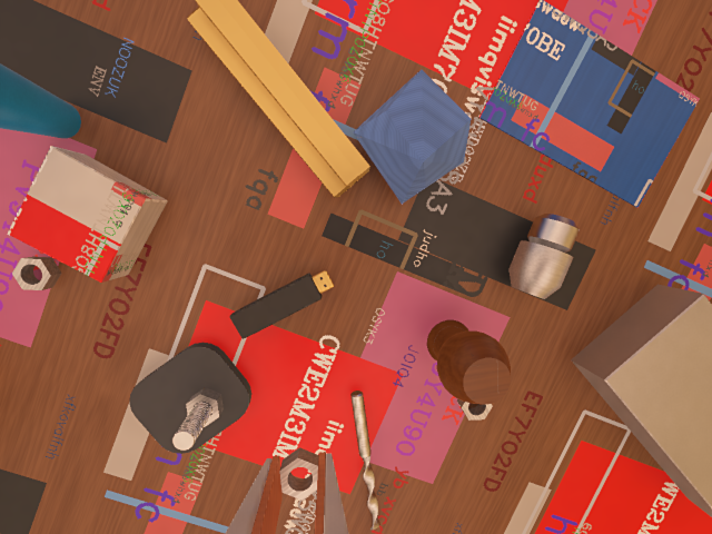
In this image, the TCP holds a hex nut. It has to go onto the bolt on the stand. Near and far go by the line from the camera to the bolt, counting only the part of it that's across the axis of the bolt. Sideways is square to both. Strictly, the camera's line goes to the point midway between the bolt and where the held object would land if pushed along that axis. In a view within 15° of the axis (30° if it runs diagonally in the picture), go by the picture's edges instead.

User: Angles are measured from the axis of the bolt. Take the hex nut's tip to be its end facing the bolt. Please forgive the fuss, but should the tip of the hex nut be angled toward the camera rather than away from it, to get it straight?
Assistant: Yes
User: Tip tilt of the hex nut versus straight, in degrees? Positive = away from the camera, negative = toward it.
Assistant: +4°
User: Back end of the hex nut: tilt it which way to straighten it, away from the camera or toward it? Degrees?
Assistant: Away from the camera, 4°
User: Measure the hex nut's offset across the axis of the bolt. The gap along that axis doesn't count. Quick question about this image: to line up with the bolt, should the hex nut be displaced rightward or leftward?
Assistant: It should be displaced leftward.
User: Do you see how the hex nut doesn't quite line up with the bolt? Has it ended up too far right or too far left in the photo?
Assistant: It's ended up too far right.
